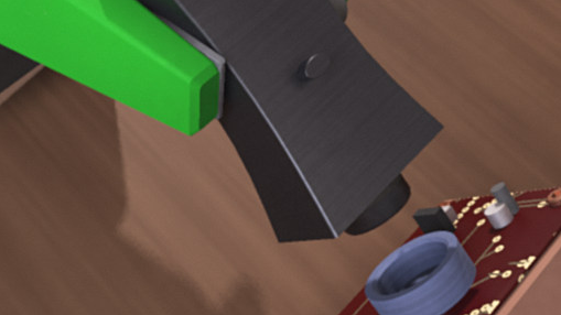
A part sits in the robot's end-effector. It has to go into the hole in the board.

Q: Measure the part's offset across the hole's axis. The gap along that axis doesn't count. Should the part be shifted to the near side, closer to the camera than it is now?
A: No

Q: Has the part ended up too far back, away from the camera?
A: No

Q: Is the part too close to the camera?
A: Yes.

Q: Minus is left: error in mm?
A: 1 mm

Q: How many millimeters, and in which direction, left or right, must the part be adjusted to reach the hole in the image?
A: 1 mm, left
